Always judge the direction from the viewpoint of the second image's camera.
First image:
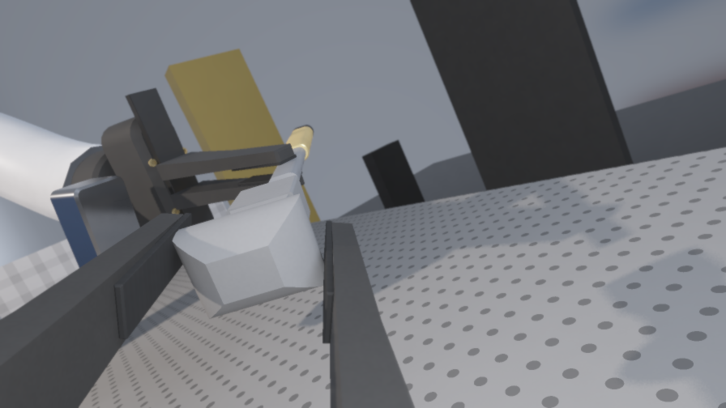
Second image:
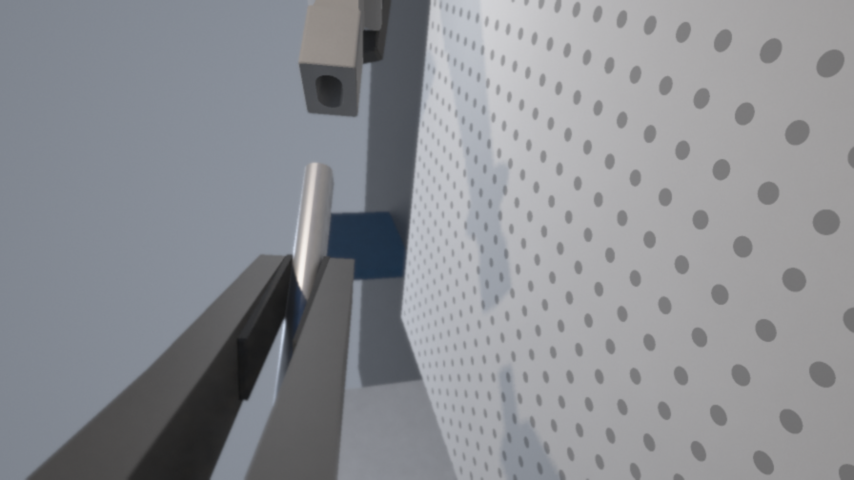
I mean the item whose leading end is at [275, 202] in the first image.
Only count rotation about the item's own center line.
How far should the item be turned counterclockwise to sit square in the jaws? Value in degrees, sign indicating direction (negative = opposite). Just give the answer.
21
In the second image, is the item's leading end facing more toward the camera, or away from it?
Toward
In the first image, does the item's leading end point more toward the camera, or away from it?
Away
